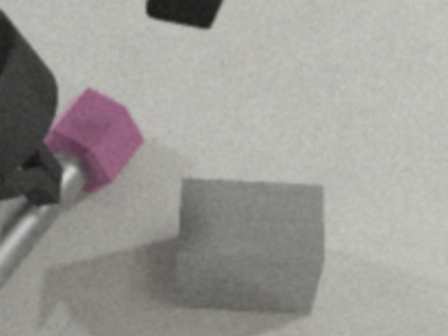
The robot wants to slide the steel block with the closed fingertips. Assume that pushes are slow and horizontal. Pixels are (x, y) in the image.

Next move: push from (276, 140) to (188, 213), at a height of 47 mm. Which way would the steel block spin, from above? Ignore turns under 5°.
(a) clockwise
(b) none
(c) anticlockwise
c
